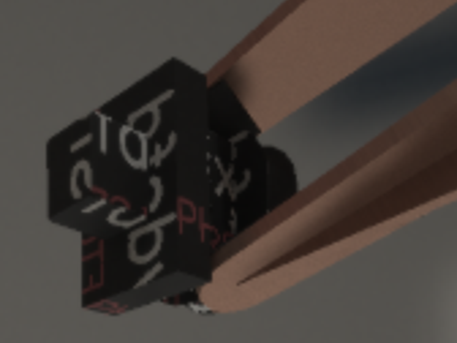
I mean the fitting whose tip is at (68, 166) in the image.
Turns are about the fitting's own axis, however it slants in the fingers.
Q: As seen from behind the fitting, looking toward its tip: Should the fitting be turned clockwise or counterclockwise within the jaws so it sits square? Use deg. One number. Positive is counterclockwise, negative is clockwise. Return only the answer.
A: -23

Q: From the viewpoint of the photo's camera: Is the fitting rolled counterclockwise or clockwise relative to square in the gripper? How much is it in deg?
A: Clockwise, 23 degrees

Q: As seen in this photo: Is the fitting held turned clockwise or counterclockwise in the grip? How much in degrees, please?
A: Clockwise, 23 degrees

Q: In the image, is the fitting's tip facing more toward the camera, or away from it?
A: Toward
